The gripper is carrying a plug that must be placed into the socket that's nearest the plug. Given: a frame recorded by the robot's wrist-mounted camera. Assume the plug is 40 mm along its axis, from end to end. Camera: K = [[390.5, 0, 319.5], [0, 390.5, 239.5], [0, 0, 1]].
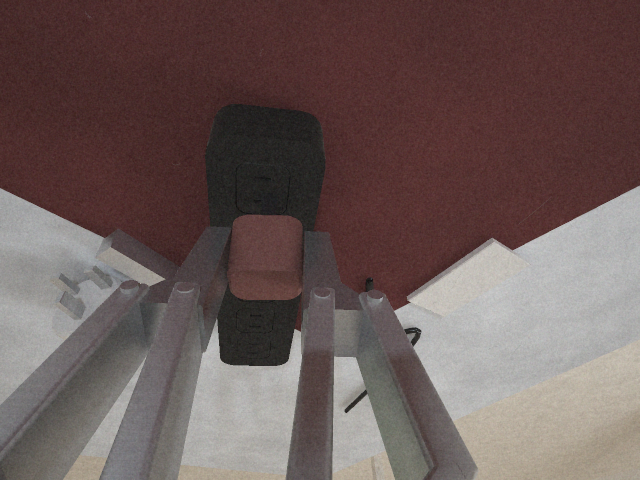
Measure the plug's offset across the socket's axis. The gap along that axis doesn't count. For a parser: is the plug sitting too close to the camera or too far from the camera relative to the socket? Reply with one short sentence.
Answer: It is too far from the camera.
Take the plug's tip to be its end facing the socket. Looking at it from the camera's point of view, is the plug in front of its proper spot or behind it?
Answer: behind
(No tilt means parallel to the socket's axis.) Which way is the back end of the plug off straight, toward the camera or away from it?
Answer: Away from the camera, by 8°.
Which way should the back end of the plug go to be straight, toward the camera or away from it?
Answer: Toward the camera, by 8°.
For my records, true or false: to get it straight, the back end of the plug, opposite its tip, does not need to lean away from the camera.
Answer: True
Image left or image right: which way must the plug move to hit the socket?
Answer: Image left
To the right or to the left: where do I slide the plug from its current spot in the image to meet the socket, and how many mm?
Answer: To the left, 3.6 mm
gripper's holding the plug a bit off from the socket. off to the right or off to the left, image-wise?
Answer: to the right
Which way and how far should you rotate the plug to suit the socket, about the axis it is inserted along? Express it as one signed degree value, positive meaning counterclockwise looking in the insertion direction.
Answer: -4°
